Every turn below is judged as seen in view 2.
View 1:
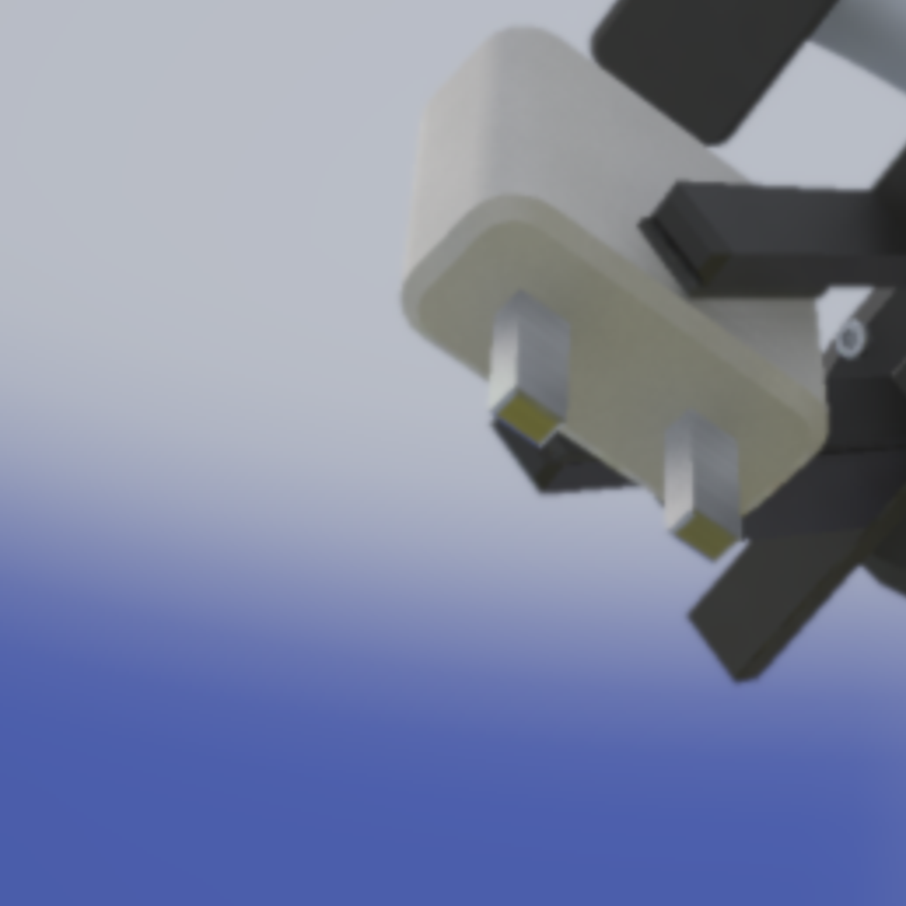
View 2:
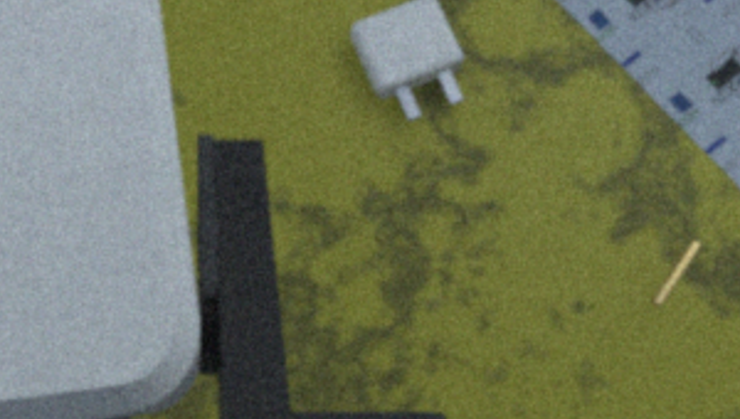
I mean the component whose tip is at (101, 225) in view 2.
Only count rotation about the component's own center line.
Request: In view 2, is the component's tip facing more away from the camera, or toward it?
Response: Away
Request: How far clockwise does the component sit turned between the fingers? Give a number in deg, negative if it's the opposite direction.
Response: -7
